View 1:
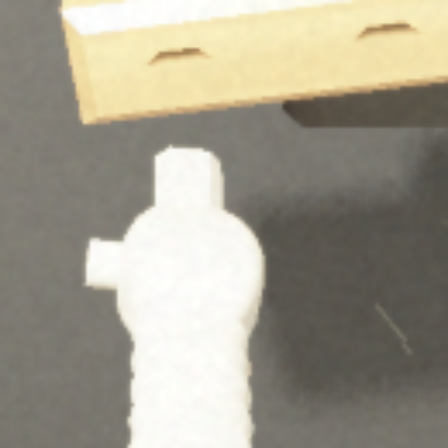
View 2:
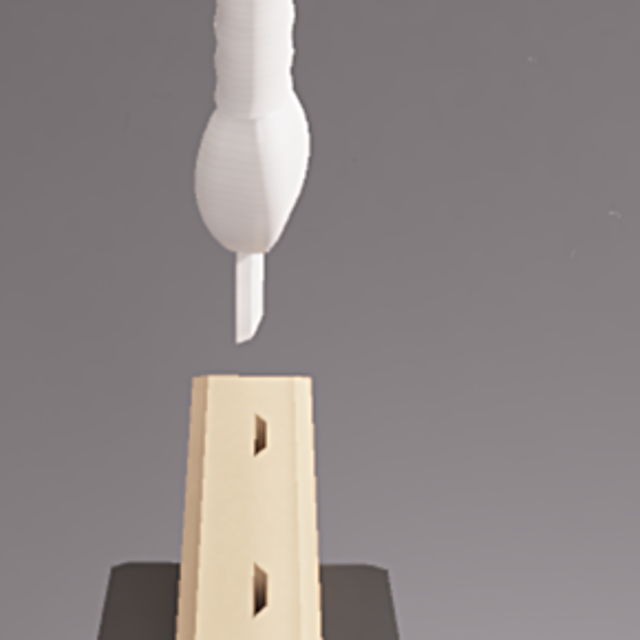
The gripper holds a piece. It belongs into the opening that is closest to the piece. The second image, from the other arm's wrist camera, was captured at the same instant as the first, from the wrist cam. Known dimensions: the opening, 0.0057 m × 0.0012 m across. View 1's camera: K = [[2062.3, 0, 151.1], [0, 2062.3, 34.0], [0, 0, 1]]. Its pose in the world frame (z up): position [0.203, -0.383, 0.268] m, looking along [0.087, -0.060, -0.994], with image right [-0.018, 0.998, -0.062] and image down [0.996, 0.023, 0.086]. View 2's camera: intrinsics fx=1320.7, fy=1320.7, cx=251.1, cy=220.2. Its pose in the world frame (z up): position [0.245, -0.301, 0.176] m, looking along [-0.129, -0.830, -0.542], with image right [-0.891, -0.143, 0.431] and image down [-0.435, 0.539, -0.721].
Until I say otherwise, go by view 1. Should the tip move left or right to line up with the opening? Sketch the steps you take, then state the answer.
Tip at [189, 154], opening at [178, 55]
Gap along the axis ≈ 13.6 mm
Pushed straight in, it lands at [188, 65]
Its miss has a component of 10.2 px right
Scale that way ≈ 11.94 px/mm
Offset = 10.2 / 11.94 = 0.9 mm
Answer: left
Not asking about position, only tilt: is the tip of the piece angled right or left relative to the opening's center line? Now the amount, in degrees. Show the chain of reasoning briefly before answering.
Tip at [189, 154]
30 mm back along its center line: [191, 405]
If it were straight, that would be at [191, 405]
The difference has a component of 0.0 px right
At about 15.27 px/mm, that's 0.0 / 15.27 = 0.0 mm
Its back end leans asin(0.0 / 30) = 0° that way
Answer: 0 deg
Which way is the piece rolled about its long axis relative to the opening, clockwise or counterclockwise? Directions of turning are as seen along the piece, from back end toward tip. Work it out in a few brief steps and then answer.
Across its tip, its midline runs from [158, 150] to [220, 157]
Matched to the opening, that would run from [158, 157] to [220, 150]
So it's rolled about 16° clockwise
Answer: clockwise
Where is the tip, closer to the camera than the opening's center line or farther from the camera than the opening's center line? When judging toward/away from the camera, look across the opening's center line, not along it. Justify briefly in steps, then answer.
View 1: tip at [189, 154], opening at [178, 55]
View 2: tip at [250, 325], opening at [260, 434]
Let g be the gap along the axis, d the offset away from view 1's camera, and s the offset to the right in view 1
s ≈ 0.9 mm
In view 1 it looks 7.7 mm out along the axis: 0.51 g + 0.86 d = 7.7
In view 2 it looks 9.1 mm out along the axis: 0.7 g + 0.09 d - 0.7 s = 9.1
Solving: g = 13.8 mm, d = 0.8 mm
Answer: farther
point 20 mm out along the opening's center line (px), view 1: [178, 190]
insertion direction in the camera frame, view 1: [0.01, -0.50, 0.87]
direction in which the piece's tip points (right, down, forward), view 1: [0.01, -0.50, 0.87]
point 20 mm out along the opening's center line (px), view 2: [263, 261]
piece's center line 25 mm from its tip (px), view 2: [253, 67]
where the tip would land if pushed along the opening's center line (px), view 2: [249, 439]
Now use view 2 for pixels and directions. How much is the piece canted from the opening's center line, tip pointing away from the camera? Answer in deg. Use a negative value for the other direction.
0
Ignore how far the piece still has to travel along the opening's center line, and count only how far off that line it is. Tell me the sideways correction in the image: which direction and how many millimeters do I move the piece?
Right, 1.0 mm
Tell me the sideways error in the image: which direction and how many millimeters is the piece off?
Left, 1.0 mm
